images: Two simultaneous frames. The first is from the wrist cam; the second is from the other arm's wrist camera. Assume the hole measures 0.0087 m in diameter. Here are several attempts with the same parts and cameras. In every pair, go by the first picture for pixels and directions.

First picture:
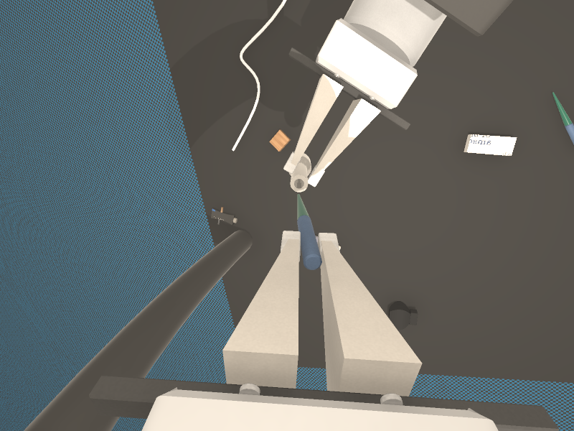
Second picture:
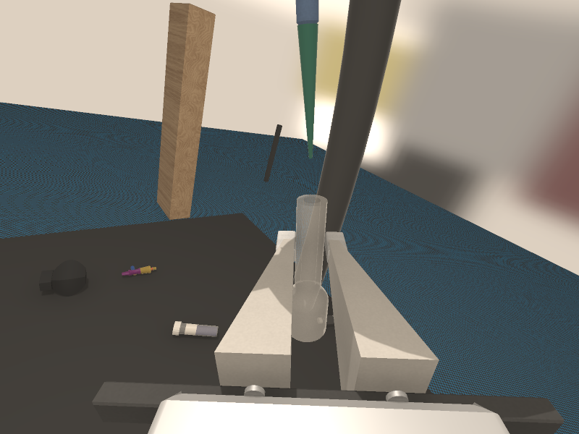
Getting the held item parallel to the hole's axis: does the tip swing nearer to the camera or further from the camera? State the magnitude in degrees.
0 degrees
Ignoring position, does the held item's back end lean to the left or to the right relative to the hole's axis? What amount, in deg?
right, 4 degrees
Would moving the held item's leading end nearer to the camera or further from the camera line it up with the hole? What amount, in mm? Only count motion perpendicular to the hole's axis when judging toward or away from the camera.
nearer, 3.5 mm
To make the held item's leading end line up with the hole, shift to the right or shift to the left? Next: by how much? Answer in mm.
right, 0.3 mm
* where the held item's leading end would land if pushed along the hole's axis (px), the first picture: (298, 187)

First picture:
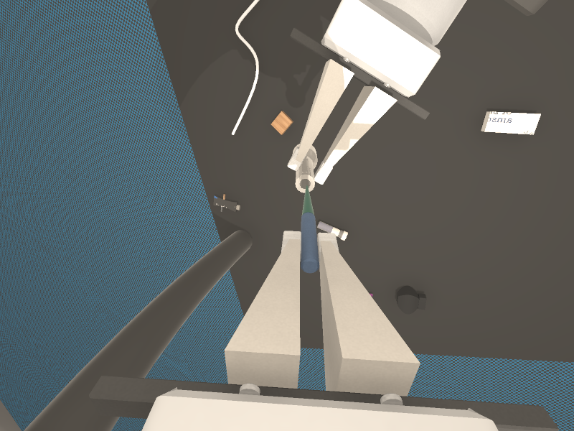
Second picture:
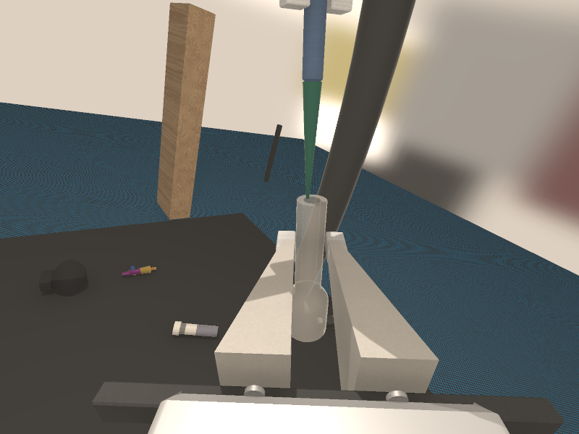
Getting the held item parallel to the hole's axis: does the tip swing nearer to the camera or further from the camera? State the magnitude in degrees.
0 degrees
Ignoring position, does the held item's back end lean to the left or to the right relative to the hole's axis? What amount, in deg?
0 degrees
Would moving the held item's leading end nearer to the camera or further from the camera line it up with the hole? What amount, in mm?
nearer, 2.0 mm
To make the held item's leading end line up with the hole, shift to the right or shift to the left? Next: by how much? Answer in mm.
left, 1.4 mm
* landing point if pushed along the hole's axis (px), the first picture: (306, 186)

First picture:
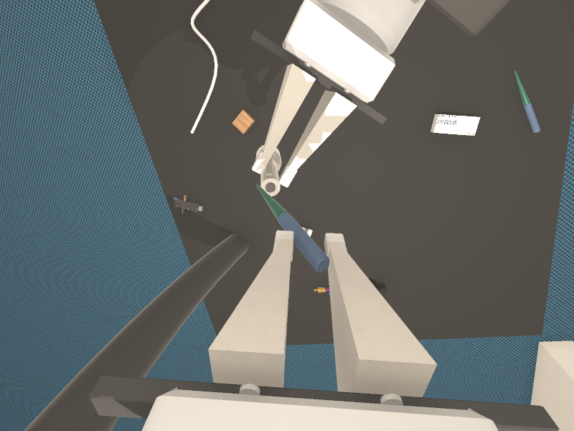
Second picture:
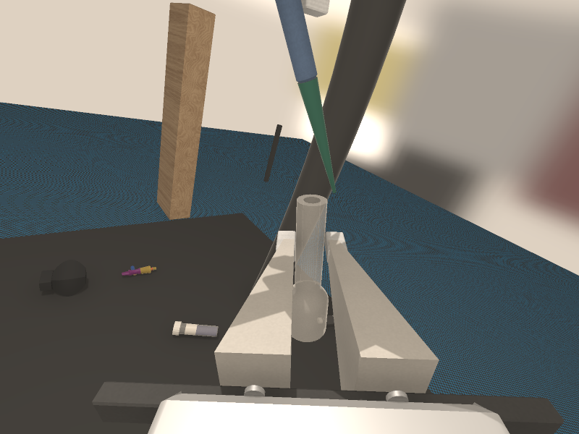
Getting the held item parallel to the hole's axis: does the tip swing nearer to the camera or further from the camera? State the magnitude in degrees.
further, 2 degrees
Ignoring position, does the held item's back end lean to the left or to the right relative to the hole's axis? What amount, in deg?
right, 19 degrees
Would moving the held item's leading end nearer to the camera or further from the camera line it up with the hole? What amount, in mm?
further, 4.0 mm
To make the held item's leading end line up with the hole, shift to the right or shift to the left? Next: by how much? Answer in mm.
right, 10.6 mm
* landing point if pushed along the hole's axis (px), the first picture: (257, 182)

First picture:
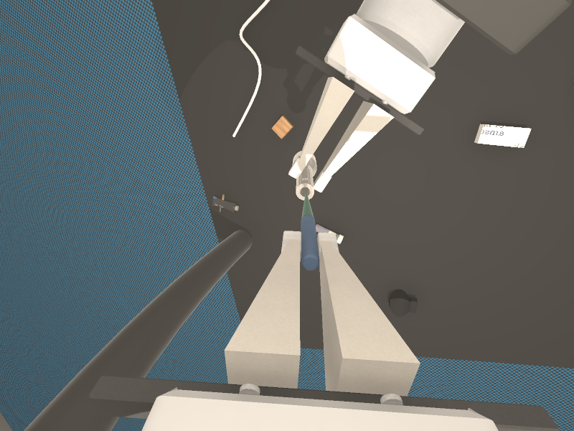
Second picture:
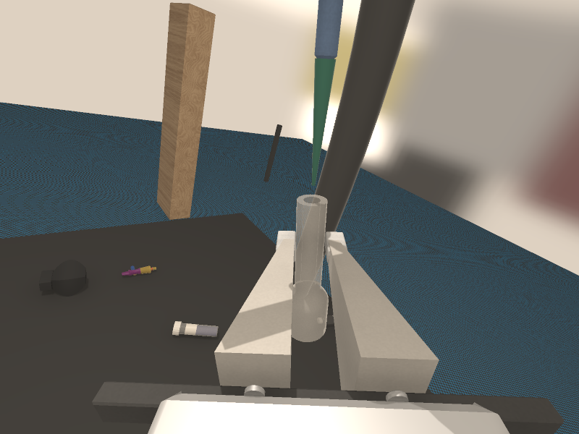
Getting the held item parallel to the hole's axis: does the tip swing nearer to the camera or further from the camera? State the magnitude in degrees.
nearer, 5 degrees
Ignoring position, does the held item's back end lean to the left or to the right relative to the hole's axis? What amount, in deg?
0 degrees
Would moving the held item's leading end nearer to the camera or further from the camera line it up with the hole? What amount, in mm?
further, 1.9 mm
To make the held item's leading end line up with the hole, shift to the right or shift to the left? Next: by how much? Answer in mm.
left, 1.0 mm
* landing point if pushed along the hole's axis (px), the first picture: (306, 189)
